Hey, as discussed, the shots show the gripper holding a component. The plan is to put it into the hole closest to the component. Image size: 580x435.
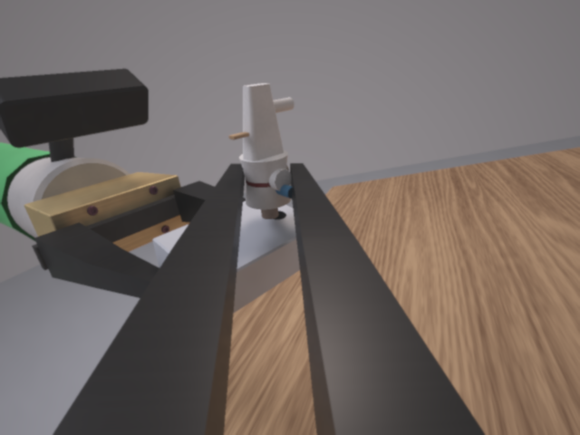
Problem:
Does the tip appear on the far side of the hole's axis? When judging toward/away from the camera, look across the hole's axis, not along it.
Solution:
No
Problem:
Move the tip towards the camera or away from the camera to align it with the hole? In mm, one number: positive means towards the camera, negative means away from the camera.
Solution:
-5.1
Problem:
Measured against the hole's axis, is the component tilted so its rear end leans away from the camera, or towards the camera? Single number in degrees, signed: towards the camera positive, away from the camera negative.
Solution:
-5.1
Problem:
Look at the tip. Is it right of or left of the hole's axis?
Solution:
Left
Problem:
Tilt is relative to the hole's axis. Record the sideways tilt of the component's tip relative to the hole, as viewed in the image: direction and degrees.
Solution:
Right, 4.9°
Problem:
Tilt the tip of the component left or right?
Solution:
Left
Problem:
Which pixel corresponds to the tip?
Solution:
(270, 215)
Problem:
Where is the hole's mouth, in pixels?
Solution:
(277, 215)
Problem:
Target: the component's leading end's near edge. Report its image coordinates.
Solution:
(270, 219)
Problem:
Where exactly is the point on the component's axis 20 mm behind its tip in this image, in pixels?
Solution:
(264, 163)
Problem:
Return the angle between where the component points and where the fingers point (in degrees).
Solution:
99.8
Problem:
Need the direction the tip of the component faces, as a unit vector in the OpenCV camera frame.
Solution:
[0.07, 0.90, 0.43]
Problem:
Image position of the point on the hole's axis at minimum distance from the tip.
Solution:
(277, 209)
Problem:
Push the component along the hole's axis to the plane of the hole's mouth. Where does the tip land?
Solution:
(270, 222)
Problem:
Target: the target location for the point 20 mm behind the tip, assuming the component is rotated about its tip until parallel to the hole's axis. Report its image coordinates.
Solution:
(269, 164)
